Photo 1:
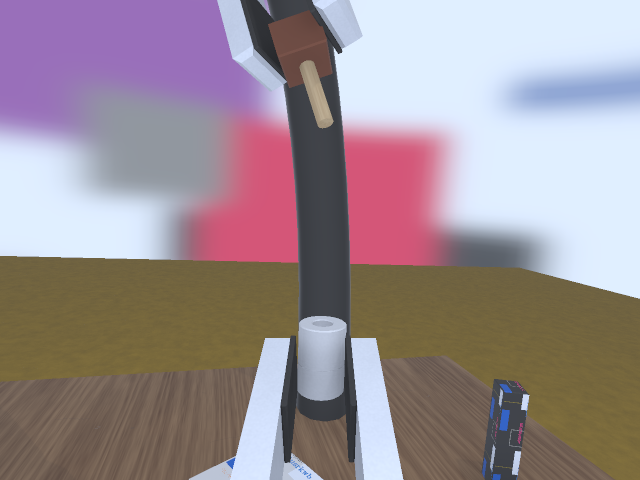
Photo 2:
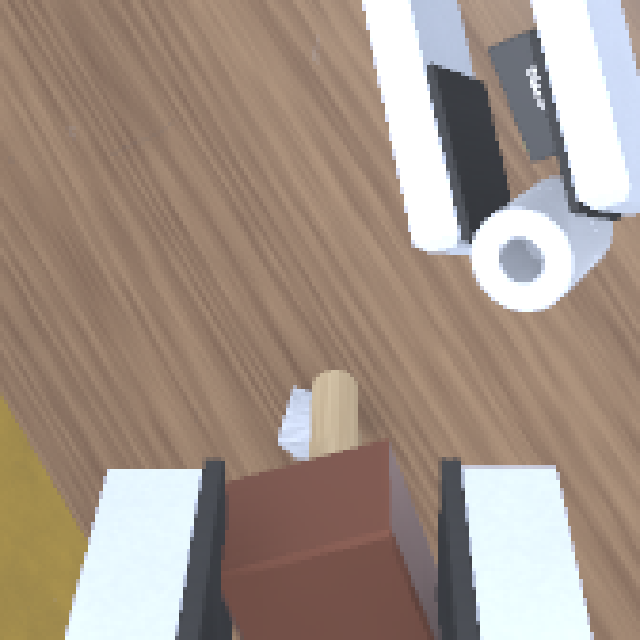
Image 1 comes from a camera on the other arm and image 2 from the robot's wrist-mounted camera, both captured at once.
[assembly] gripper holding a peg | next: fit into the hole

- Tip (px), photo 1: (325, 123)
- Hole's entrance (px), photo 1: (322, 323)
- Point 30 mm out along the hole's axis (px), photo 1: (326, 236)
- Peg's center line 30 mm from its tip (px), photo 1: (301, 47)
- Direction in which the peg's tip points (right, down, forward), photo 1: [0.28, 0.93, -0.24]
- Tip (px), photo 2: (335, 389)
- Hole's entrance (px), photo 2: (520, 260)
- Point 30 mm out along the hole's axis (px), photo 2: (450, 319)
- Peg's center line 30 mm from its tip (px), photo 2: (331, 579)
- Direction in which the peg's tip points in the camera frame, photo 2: [0.00, -0.41, 0.91]
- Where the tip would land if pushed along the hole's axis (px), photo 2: (523, 239)
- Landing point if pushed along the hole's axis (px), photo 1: (318, 325)
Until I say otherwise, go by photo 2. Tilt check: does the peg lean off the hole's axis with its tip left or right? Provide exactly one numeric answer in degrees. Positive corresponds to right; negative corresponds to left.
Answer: -24
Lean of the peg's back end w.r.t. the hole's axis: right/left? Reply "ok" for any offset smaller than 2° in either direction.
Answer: Right
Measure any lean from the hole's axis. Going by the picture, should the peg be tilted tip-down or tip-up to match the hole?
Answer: tip-down
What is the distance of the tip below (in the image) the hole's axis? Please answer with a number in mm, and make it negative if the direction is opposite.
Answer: -3.4
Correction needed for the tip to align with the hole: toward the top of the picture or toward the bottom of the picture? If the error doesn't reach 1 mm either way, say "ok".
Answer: Down
